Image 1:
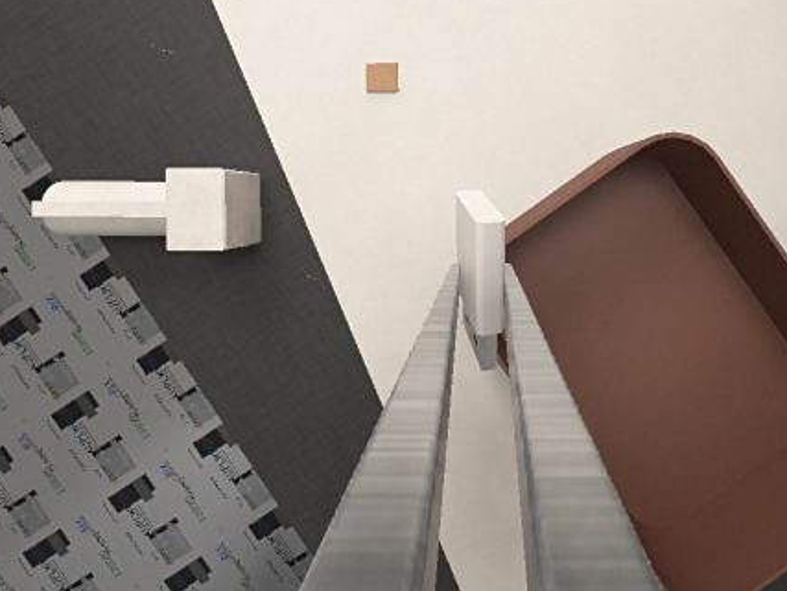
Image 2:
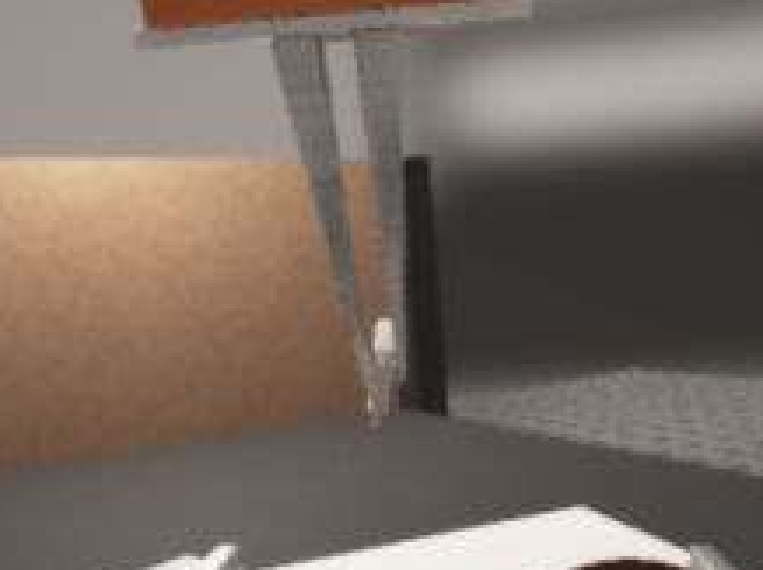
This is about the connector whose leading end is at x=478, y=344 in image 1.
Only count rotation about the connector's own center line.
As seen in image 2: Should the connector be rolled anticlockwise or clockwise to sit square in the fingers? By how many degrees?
anticlockwise, 14°
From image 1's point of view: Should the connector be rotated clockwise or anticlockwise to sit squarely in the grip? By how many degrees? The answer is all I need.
clockwise, 14°
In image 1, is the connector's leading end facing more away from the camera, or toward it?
away
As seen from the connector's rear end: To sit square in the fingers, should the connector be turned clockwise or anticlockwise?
clockwise
